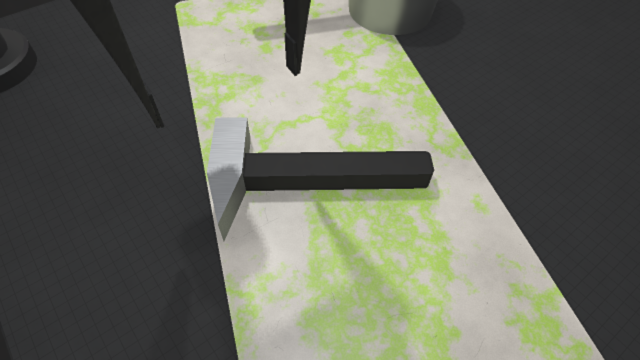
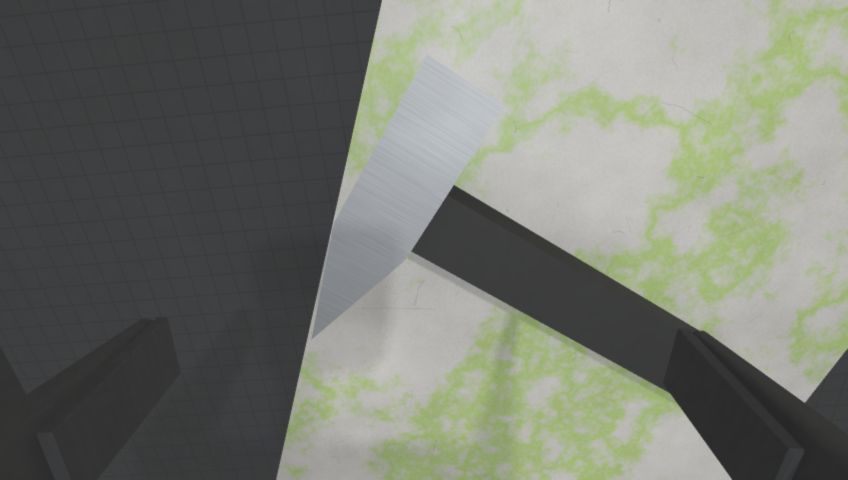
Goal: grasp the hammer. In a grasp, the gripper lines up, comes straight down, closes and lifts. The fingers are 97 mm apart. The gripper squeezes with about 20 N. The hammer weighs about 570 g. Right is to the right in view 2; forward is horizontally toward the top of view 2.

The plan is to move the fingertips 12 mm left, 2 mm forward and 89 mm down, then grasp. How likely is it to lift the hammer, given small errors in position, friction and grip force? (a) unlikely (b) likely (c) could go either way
b
